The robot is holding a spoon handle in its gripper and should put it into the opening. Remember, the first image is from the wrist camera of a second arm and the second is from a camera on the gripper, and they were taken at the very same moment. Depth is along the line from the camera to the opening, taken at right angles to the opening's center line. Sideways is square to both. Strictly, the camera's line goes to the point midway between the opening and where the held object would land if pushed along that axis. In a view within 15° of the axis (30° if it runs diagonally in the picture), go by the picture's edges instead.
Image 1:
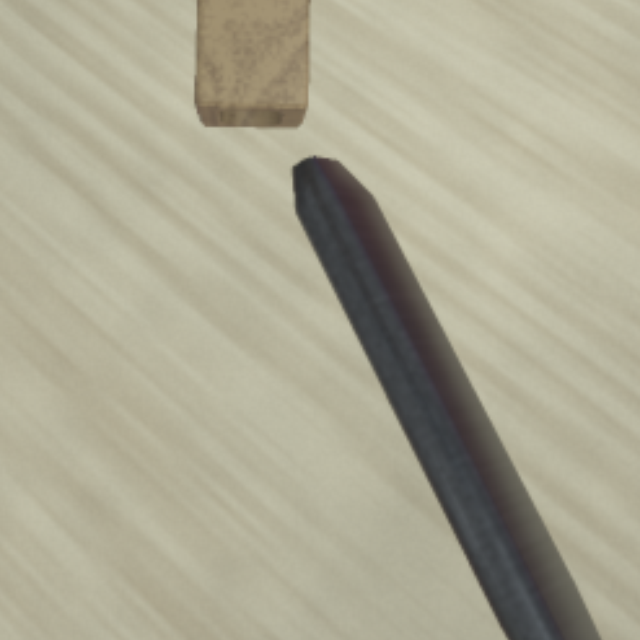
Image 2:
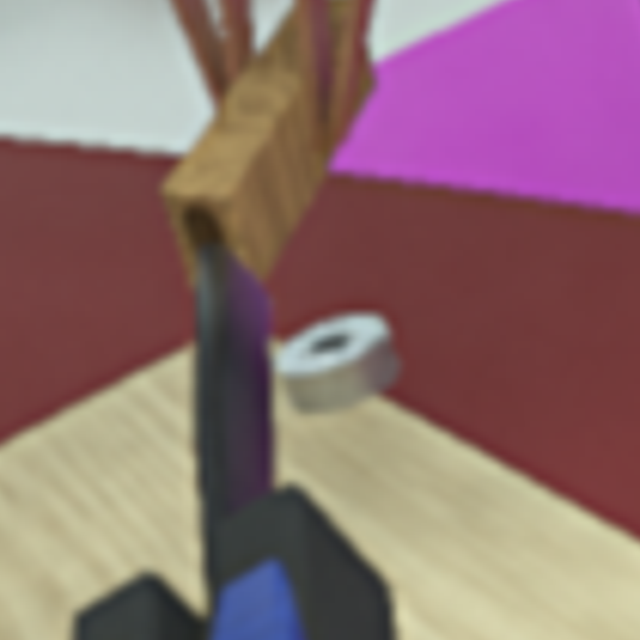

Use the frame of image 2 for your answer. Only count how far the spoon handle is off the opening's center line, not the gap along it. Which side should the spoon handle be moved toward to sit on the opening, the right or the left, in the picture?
left

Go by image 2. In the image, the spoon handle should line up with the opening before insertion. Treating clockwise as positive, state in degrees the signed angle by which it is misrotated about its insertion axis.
-27°

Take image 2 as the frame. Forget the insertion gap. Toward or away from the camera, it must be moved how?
Away from the camera

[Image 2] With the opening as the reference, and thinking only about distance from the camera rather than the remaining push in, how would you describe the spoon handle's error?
Closer to the camera than the target

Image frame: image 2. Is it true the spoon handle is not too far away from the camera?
Yes

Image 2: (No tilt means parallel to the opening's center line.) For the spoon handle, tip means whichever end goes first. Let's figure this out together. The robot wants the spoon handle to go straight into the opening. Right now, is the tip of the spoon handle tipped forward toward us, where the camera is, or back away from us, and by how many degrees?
Back away from us, 27 degrees.

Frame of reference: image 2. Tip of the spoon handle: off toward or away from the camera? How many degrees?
Away, 27°

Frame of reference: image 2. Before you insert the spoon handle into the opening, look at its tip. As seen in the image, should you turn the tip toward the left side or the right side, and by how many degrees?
The right side, 13 degrees

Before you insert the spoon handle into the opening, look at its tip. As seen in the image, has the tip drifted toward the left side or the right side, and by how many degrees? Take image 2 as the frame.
The left side, 13 degrees

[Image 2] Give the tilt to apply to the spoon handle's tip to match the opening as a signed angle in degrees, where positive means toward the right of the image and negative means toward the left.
+13°
